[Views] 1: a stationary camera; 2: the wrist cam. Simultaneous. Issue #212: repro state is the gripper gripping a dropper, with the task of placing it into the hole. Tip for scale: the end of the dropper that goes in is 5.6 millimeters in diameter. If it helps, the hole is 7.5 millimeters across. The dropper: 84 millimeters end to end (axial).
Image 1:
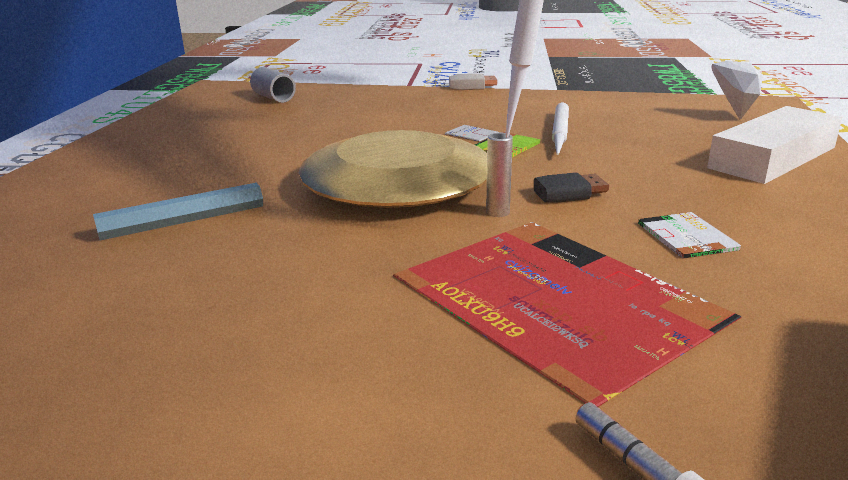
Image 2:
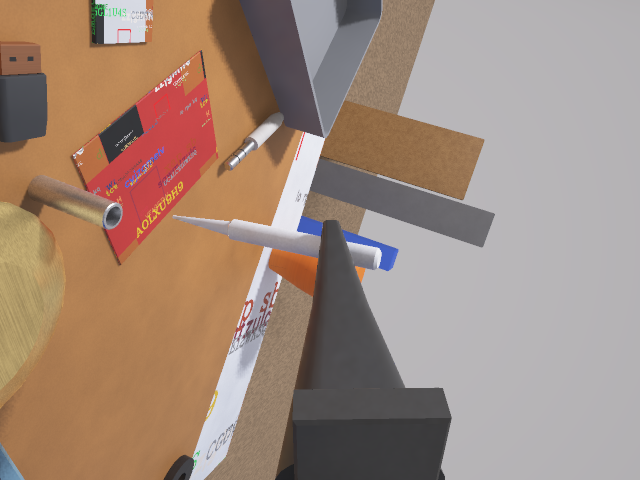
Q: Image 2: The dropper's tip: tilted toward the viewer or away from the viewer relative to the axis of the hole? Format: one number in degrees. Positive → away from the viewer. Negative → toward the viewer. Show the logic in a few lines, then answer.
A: If it were straight, the dropper would be seen about 60° from end-on
It's seen about 56° from end-on
Its rear end leans 60 - 56 = 4° toward the viewer, so its tip points away from the viewer
Final answer: 4
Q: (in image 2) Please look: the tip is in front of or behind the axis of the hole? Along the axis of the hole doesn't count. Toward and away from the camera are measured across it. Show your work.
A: Image 2: tip at [173, 216], hole at [113, 216]
Image 1: tip at [506, 137], hole at [500, 136]
Let g be the gap along the axis, d the offset away from image 2's camera, and s the offset downward in image 2
s ≈ -7.8 mm
In image 2 it looks 20.2 mm out along the axis: 0.81 g + 0.59 d + 0.01 s = 20.2
In image 1 it looks -0.3 mm out along the axis: 0.95 g - 0.3 d + 0.07 s = -0.3
Solving: g = 7.8 mm, d = 23.7 mm
Final answer: Behind
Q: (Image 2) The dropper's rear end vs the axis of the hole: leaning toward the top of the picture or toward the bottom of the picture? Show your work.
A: Tip at [173, 216]
50 mm back along its center line: [288, 240]
If it were straight, that would be at [286, 258]
The difference has a component of 17.5 px toward the top of the picture
At about 2.7 px/mm, that's 17.5 / 2.7 = 6.5 mm
Its rear end leans asin(6.5 / 50) = 7° that way, so its tip points toward the bottom of the picture
Final answer: Up
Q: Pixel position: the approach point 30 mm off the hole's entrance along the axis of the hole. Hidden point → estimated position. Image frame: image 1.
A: [502, 60]
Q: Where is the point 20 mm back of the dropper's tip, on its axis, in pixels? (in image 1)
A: [516, 82]
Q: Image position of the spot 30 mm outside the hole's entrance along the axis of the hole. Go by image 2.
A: [185, 244]
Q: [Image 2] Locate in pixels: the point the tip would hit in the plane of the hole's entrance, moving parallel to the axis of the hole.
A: [157, 210]
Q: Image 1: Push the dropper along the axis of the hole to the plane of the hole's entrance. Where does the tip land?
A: [506, 157]
